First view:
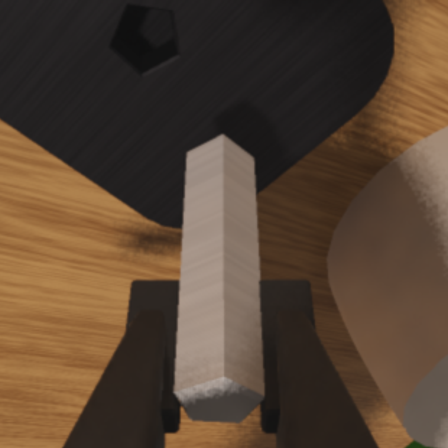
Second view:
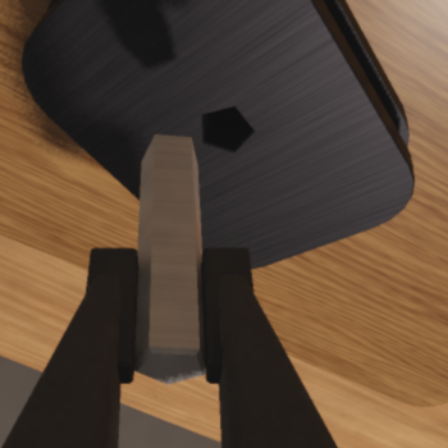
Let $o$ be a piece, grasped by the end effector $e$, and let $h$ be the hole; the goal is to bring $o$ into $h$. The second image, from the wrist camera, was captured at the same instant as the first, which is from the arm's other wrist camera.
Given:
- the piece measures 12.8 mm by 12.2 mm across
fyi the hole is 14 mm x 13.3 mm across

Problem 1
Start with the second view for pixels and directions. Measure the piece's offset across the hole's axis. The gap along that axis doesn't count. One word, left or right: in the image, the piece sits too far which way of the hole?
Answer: left
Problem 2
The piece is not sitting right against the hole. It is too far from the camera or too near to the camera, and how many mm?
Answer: Too near to the camera, by 10.5 mm.
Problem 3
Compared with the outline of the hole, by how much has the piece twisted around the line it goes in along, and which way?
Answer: Clockwise, 29°.
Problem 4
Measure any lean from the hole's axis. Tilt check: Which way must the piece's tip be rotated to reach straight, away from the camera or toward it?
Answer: The tip must be rotated 3° toward the camera.
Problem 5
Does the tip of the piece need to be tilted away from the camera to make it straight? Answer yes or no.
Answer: no
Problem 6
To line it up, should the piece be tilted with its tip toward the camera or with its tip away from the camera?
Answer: Tilt it 3° with its tip toward the camera.
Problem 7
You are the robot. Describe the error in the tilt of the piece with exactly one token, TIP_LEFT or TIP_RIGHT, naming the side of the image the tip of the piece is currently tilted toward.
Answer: TIP_LEFT
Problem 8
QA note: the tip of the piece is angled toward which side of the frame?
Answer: Left
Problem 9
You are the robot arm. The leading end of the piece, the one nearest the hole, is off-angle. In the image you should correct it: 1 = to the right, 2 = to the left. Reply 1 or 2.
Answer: 1
